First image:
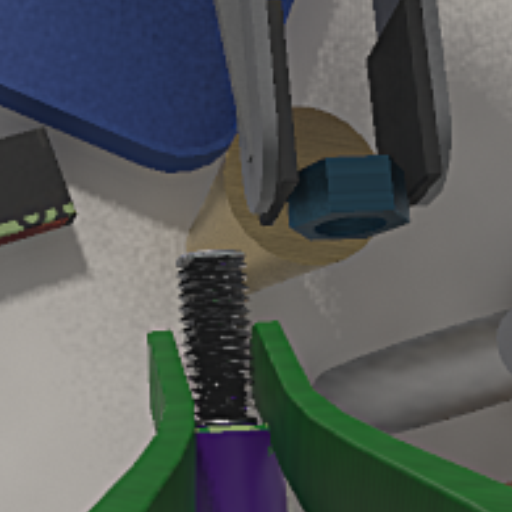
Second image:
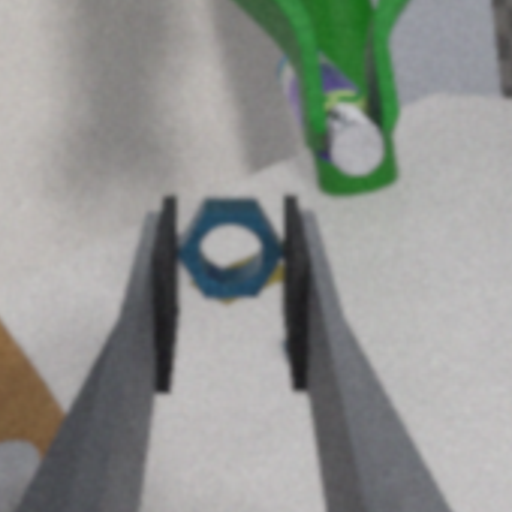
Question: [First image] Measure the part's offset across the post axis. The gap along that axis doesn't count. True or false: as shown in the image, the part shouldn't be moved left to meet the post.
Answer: False
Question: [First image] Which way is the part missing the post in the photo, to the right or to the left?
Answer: It's missing it to the right.
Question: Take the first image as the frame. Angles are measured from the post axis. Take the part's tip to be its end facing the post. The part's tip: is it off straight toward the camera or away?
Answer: Toward, by 4°.
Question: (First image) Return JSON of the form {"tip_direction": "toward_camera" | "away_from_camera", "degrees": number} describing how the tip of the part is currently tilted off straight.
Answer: {"tip_direction": "toward_camera", "degrees": 4}
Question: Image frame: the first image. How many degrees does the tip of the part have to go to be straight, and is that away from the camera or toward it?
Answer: 4°, away from the camera
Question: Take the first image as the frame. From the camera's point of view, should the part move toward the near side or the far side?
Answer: Toward the near side.
